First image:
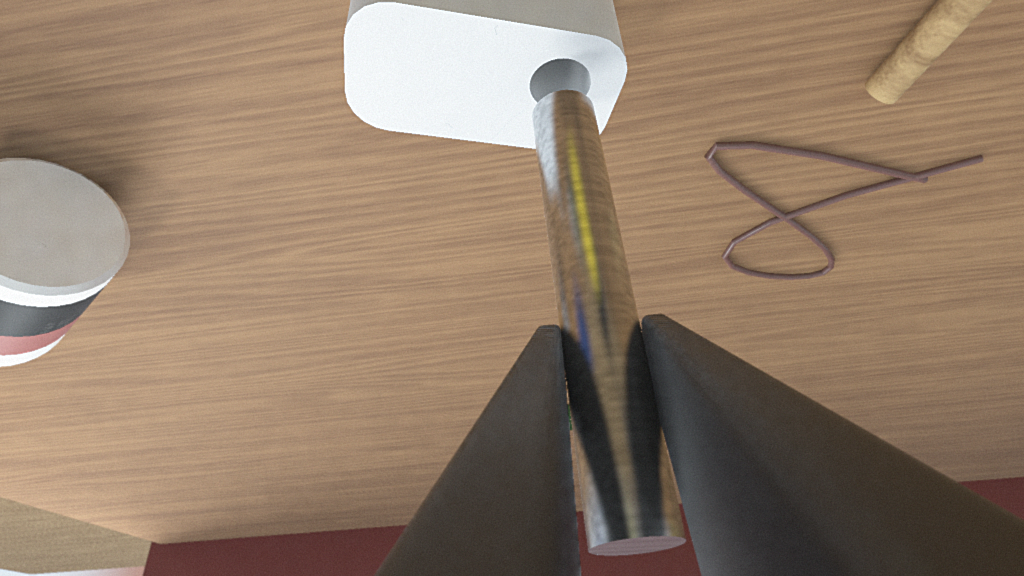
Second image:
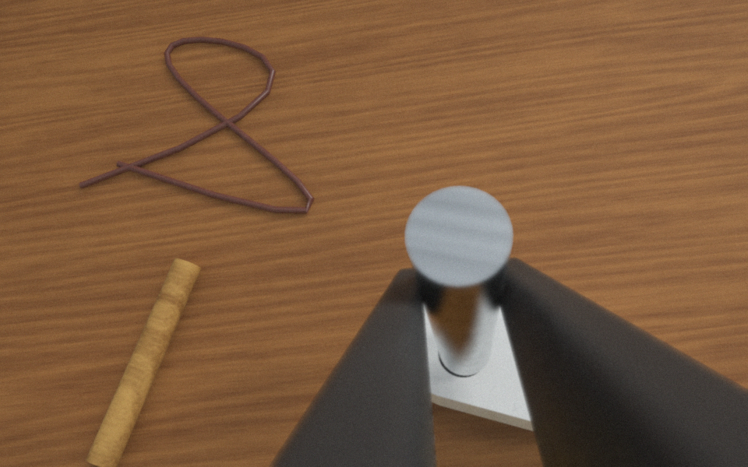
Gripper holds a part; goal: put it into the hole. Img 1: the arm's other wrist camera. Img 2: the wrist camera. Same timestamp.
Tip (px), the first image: (563, 115)
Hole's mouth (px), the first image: (560, 84)
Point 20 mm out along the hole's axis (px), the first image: (568, 151)
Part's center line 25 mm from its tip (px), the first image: (579, 210)
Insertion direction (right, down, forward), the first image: [-0.04, -0.84, 0.55]
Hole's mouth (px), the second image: (462, 352)
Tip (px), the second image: (464, 349)
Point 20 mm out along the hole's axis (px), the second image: (464, 339)
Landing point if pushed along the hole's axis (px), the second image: (463, 355)
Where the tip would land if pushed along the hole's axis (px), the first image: (558, 81)
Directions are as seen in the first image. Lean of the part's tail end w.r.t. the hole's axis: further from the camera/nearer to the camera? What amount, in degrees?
Further, 0.8 deg
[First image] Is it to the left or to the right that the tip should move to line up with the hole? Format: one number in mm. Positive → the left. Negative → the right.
-0.2
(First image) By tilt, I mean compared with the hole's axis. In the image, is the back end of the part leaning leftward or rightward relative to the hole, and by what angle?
Rightward, 1.8°
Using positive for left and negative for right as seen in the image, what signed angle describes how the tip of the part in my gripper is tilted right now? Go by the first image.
1.8°
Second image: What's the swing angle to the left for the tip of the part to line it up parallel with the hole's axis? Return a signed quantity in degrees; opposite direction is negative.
+1.8
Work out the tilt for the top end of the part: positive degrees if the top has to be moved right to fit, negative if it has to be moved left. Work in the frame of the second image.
+1.8°
